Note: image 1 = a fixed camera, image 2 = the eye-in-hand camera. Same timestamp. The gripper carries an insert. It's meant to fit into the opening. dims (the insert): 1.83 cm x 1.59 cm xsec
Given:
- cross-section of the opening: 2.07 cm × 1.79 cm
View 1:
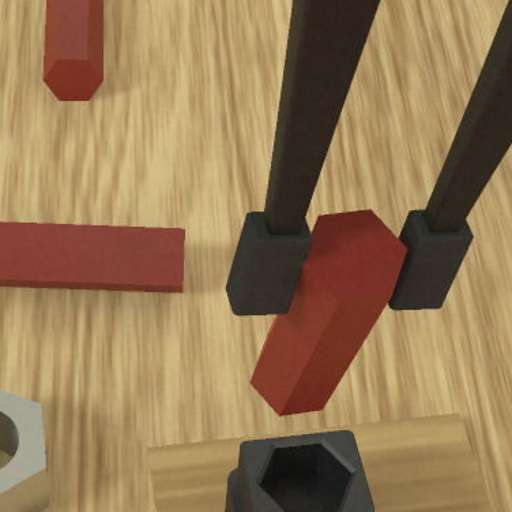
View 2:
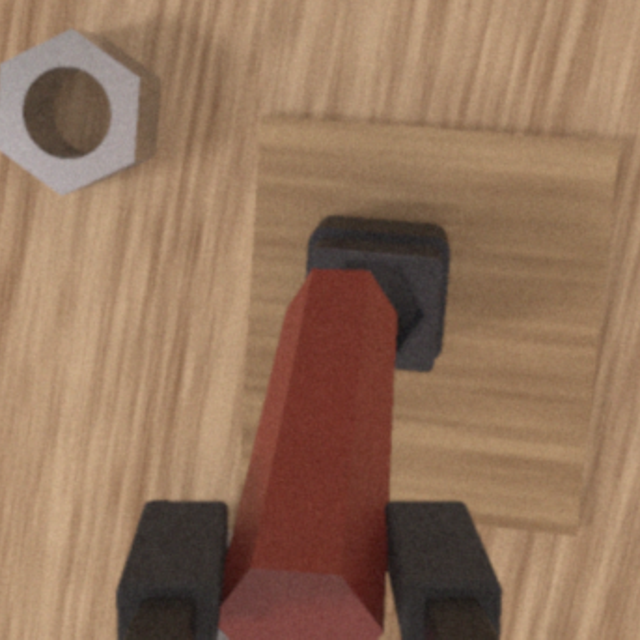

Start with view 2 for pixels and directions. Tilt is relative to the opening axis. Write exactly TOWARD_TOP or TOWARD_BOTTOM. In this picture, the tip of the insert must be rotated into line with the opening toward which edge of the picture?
TOWARD_BOTTOM
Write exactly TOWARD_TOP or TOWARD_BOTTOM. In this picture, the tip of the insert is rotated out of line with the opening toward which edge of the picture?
TOWARD_TOP
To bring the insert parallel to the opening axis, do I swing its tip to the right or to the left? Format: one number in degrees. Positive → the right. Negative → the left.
0
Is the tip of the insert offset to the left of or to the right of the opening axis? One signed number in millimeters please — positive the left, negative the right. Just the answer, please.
+4
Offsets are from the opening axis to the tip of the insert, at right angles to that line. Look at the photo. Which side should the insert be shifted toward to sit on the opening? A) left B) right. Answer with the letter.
B
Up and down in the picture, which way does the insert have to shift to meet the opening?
Down
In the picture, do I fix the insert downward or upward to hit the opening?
Fix it downward in the picture.
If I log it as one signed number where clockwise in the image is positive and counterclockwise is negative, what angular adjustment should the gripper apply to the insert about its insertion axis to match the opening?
3°
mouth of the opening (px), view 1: (306, 476)
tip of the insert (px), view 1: (292, 376)
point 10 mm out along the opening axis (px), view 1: (311, 449)
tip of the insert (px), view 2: (341, 311)
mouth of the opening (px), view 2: (371, 310)
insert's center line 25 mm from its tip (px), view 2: (327, 410)
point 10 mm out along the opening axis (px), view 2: (369, 324)
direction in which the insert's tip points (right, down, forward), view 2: [0.11, -0.43, 0.89]
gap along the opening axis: 27 mm
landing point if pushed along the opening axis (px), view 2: (353, 276)
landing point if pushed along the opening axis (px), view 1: (282, 454)
